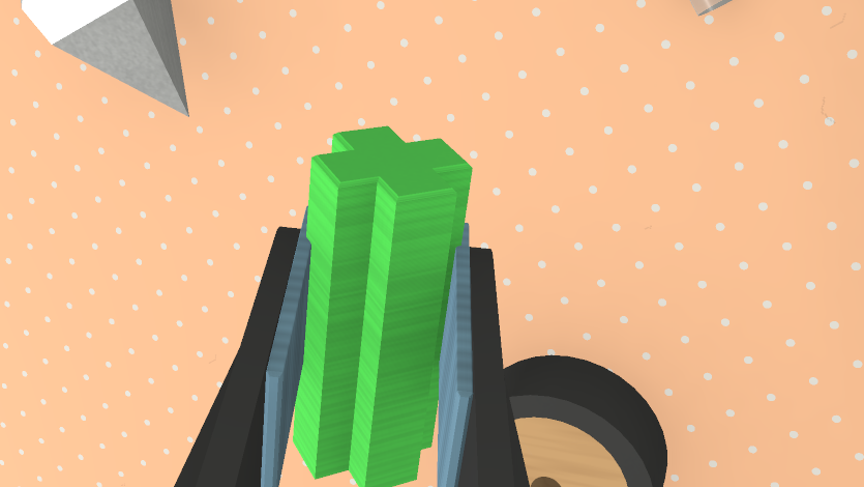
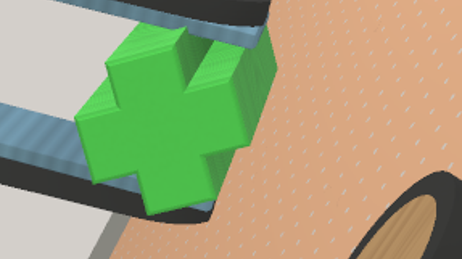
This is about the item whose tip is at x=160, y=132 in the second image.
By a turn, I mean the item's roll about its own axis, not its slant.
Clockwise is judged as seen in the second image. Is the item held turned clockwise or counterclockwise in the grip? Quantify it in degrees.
counterclockwise, 29°
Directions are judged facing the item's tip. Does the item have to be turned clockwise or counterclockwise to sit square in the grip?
clockwise
